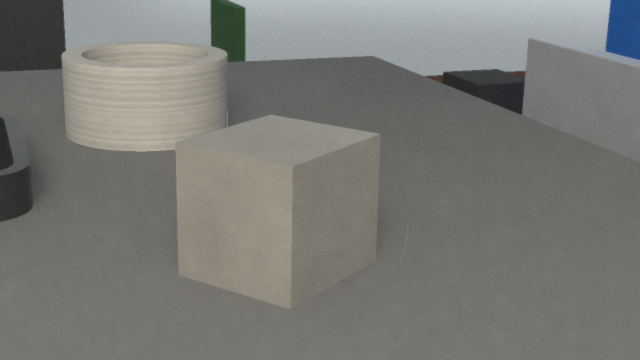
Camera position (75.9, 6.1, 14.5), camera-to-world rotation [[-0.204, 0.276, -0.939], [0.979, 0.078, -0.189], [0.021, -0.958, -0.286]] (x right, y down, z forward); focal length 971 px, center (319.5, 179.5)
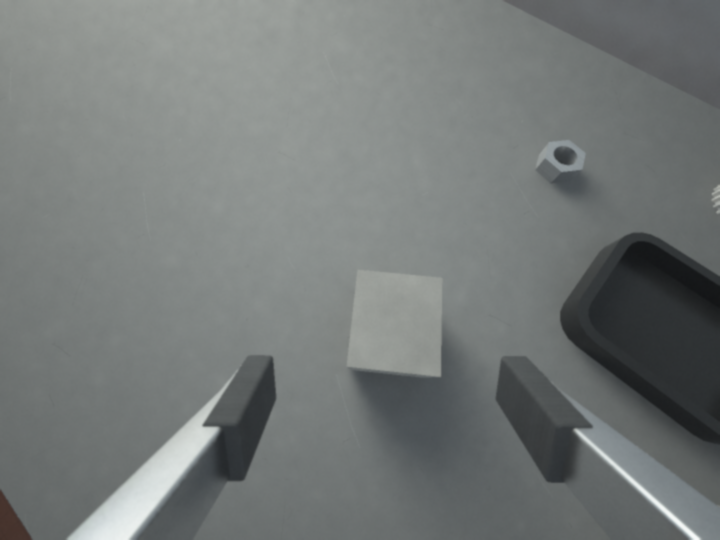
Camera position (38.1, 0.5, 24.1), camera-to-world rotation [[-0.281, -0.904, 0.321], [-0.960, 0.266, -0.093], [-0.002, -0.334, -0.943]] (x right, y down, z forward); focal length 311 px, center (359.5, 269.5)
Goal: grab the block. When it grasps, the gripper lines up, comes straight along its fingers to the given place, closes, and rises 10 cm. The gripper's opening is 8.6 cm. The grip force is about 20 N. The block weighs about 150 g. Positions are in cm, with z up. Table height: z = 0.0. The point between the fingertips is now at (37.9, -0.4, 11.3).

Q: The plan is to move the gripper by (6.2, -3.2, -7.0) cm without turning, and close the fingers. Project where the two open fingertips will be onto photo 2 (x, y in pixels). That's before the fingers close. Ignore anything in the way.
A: (330, 270) and (458, 270)

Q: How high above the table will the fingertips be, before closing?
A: 4.3 cm

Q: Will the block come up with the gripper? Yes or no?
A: Yes

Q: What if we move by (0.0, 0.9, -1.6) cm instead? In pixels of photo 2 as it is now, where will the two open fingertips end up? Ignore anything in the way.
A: (263, 384) and (462, 385)

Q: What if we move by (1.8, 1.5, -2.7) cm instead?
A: (251, 349) and (429, 350)

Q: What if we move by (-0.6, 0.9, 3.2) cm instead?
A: (217, 409) and (524, 410)

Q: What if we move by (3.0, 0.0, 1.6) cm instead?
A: (248, 294) and (480, 295)

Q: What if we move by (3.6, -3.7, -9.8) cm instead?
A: (349, 313) and (467, 313)

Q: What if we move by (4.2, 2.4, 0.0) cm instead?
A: (199, 294) and (402, 295)

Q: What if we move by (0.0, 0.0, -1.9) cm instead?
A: (286, 378) and (479, 378)

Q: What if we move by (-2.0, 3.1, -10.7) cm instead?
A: (277, 422) and (403, 422)
